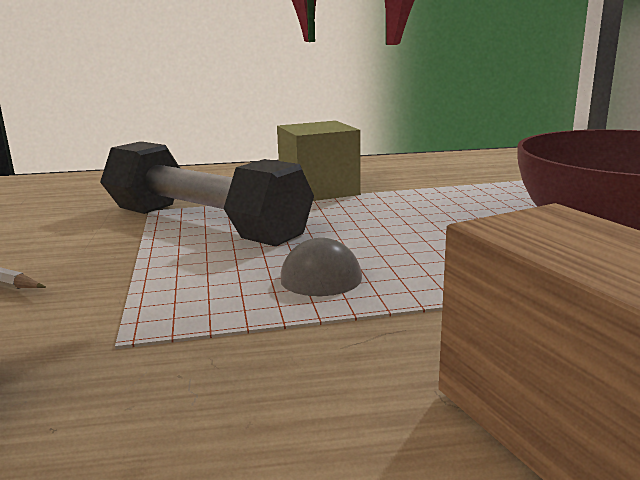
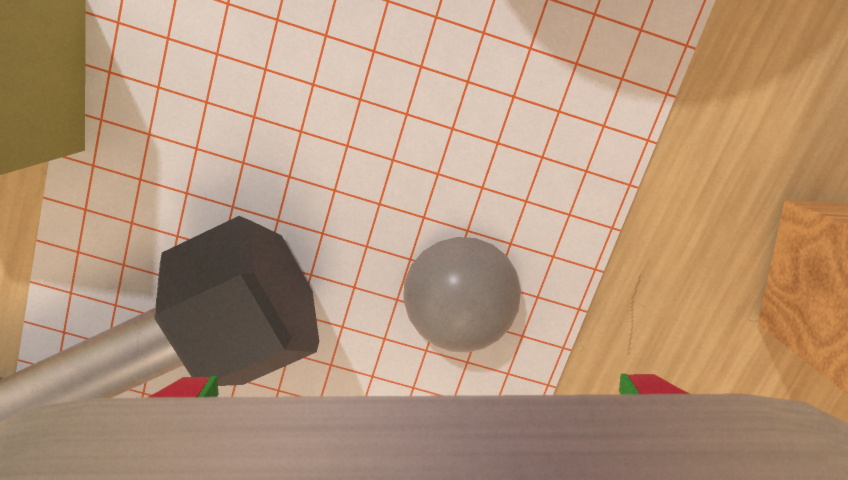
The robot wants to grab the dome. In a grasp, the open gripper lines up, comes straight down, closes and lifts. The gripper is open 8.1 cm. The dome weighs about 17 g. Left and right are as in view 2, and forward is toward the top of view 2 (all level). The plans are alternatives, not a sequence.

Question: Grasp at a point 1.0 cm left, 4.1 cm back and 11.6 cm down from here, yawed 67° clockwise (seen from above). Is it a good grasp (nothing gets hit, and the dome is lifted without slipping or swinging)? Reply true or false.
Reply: false

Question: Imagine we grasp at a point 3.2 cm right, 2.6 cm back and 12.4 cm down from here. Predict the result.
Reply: It's held firmly, and lifts cleanly.

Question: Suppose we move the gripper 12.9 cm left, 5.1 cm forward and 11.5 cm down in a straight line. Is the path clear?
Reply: No.

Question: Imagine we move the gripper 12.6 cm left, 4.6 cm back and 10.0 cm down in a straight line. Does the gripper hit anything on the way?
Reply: Yes

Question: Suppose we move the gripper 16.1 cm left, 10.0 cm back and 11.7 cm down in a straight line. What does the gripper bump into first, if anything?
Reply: The dumbbell
